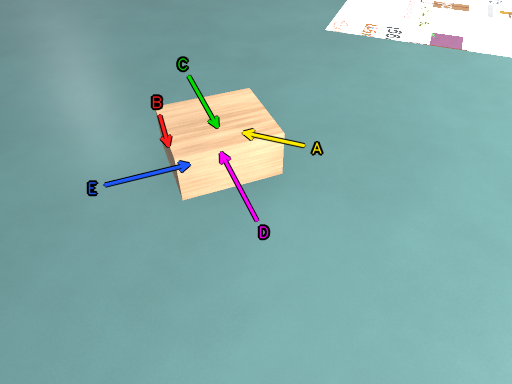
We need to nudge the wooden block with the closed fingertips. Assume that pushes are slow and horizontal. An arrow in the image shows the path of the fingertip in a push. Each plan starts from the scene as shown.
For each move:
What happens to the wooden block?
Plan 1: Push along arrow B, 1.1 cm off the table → It slides, and turns counterclockwise by about 25° (seen from above).
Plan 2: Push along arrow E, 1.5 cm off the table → It slides, and turns counterclockwise by about 25° (seen from above).
